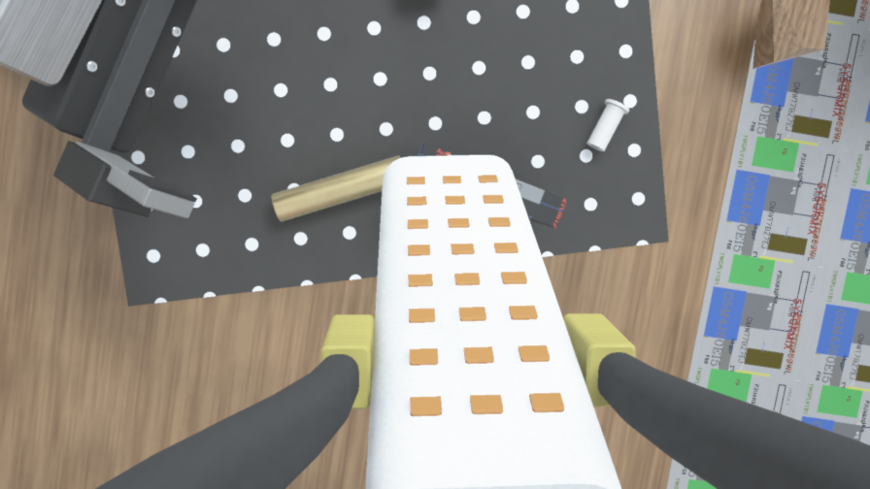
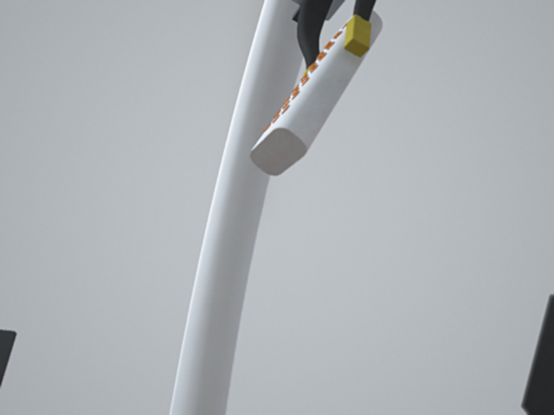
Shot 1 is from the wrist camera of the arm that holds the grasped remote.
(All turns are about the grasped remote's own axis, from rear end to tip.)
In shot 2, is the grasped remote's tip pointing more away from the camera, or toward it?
toward

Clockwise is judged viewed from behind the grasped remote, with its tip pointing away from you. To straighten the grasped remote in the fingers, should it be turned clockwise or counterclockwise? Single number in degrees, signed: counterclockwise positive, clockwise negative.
-2

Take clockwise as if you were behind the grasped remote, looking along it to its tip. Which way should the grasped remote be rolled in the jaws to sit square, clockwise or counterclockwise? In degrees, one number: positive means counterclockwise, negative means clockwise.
-2

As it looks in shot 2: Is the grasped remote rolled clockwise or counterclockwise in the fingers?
clockwise

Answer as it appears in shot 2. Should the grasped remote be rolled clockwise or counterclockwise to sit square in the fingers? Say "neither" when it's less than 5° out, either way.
neither
